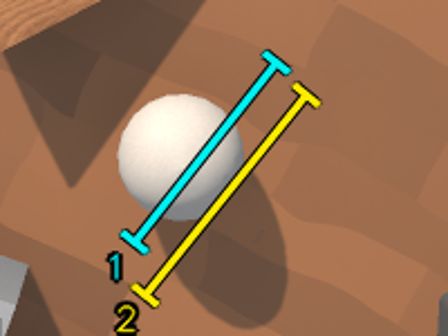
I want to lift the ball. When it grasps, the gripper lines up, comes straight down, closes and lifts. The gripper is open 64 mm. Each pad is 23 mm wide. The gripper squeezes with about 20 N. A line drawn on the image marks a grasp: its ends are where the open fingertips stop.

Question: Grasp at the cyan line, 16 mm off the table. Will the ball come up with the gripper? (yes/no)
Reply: yes
